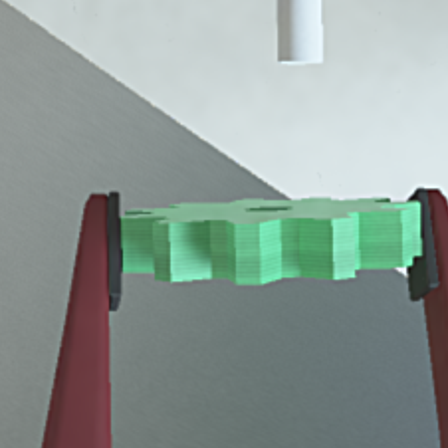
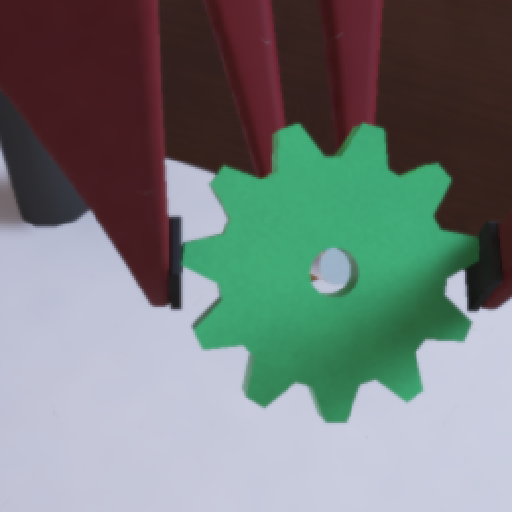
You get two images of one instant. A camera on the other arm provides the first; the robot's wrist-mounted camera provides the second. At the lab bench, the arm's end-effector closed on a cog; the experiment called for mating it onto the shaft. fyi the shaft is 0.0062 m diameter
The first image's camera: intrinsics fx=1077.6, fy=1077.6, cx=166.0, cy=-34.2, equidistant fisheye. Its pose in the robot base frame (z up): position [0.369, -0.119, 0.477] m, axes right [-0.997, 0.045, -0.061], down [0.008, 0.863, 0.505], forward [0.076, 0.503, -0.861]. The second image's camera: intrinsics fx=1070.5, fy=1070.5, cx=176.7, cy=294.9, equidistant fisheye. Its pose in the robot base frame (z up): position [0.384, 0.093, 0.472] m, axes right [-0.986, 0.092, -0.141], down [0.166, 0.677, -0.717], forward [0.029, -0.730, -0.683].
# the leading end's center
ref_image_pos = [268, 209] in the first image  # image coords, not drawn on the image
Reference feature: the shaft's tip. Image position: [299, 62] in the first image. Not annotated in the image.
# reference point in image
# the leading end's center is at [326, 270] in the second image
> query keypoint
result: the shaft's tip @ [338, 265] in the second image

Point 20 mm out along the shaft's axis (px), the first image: [299, 207]
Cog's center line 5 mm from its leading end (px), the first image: [269, 245]
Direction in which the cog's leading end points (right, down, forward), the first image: [-0.03, -0.99, 0.15]
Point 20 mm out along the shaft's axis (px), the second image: [357, 272]
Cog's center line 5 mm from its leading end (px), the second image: [332, 272]
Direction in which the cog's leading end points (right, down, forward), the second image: [-0.02, -0.08, 1.00]
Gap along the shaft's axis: 20.1 mm
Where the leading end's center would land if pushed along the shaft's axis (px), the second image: [311, 264]
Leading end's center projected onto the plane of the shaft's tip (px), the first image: [268, 62]
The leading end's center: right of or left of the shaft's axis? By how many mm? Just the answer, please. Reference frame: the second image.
Left, 4.4 mm
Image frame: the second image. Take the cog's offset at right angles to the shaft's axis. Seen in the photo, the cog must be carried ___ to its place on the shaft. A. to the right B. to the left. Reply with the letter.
A
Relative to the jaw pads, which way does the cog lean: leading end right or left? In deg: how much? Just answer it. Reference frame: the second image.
Left, 2 degrees
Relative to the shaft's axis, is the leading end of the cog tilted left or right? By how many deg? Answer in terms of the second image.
Left, 2 degrees
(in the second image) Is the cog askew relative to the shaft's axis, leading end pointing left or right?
Left
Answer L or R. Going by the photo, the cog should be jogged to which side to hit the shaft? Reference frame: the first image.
R
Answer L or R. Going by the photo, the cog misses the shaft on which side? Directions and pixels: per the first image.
L
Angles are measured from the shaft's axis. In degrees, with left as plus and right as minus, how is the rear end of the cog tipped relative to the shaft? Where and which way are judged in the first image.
-2°
